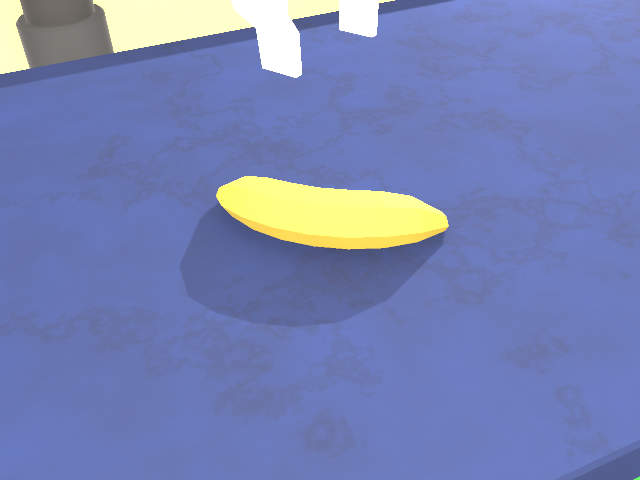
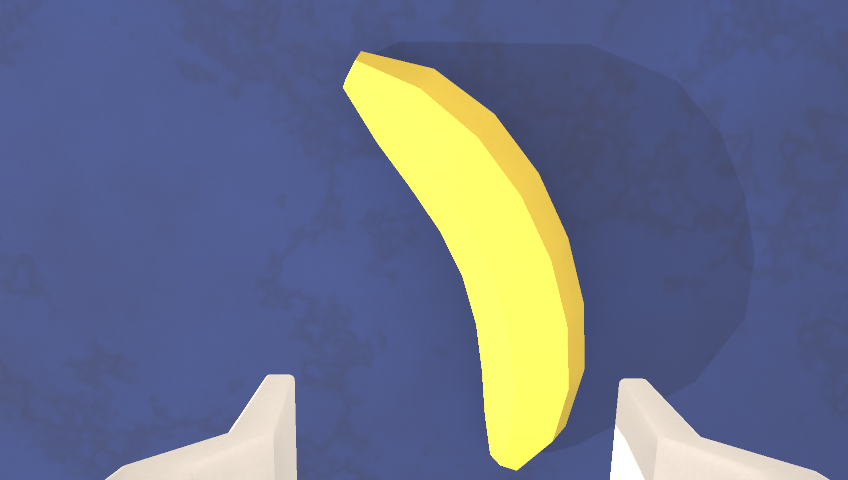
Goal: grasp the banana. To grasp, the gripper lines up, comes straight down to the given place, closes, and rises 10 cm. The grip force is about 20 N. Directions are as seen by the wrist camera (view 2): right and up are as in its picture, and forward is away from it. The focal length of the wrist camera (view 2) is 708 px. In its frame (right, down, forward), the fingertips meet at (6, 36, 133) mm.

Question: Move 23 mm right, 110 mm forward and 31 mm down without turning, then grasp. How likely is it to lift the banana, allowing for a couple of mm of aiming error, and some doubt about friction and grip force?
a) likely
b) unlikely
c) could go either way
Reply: a
